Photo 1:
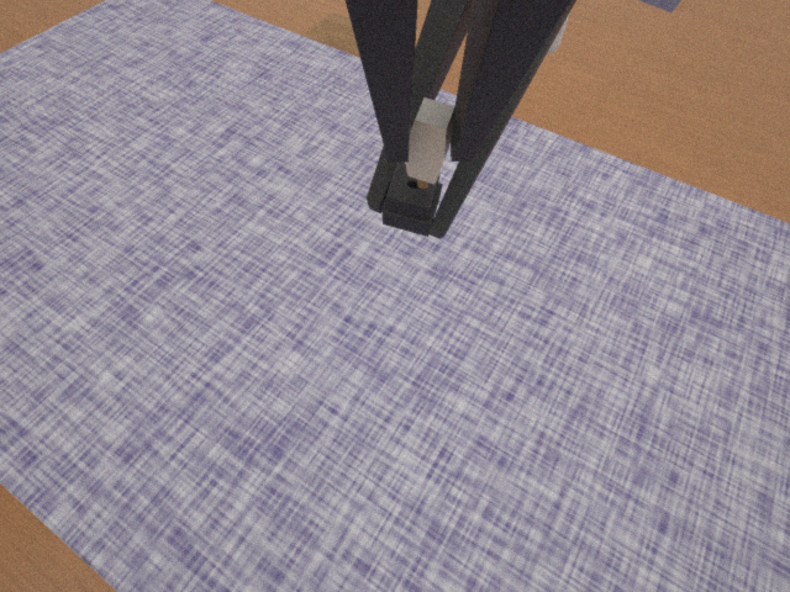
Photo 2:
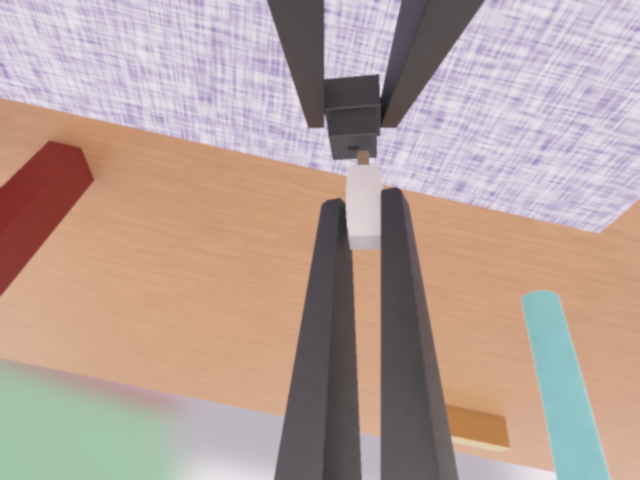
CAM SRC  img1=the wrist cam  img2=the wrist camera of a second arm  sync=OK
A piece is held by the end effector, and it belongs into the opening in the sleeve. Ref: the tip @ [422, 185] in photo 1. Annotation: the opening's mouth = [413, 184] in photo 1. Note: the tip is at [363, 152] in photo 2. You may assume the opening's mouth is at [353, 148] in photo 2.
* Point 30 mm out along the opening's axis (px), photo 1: [417, 137]
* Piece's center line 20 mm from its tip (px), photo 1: [428, 148]
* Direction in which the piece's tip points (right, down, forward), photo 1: [-0.04, 0.35, 0.94]
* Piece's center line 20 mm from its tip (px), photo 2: [364, 200]
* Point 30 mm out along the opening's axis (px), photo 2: [353, 227]
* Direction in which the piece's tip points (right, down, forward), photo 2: [0.04, -0.87, 0.49]
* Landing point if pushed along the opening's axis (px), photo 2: [363, 148]
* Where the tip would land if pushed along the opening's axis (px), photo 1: [422, 188]

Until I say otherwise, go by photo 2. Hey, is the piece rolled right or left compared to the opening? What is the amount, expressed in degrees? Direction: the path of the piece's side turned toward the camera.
Hard to tell from this view: somewhere between 20° left and 8° right. A closer look or another angle would help.

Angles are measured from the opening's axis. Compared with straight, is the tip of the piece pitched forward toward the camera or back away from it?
The tip is pitched back away from the camera.

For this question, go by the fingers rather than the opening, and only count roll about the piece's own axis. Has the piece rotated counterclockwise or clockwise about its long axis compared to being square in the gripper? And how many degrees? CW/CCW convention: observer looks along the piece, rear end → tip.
Unclear from this view: somewhere between 40° clockwise and 12° clockwise. I'd look again from closer, or from another side.

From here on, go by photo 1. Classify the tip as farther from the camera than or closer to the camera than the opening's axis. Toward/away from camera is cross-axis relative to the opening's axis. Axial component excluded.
Closer

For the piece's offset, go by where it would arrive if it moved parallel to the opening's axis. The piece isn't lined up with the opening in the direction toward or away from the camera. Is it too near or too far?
Too near

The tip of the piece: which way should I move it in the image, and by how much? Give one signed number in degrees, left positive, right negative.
-2°

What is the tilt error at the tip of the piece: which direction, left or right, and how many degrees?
Left, 2°
